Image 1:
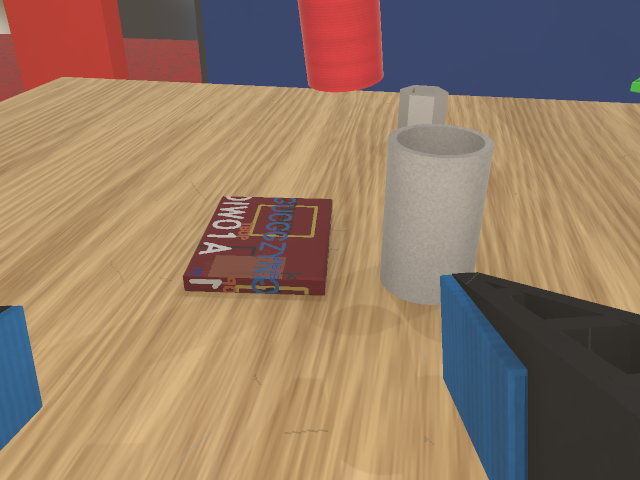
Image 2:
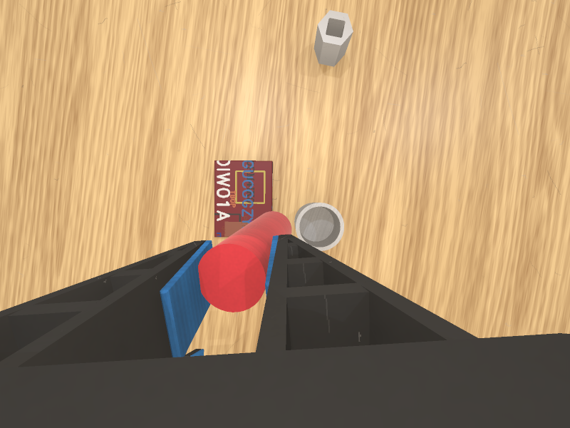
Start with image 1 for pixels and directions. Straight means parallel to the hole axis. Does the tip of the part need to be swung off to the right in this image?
No.
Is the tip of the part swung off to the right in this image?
Yes.
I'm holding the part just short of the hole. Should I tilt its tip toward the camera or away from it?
Toward the camera.
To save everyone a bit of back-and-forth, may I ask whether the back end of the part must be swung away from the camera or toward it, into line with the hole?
Away
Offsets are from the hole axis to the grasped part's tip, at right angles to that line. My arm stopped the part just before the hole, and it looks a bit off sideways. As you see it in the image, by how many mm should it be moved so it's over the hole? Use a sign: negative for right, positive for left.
-24.4 mm
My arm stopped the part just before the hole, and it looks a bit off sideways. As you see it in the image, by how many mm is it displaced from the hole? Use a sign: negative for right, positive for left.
+24.4 mm
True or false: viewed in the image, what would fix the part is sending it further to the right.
True
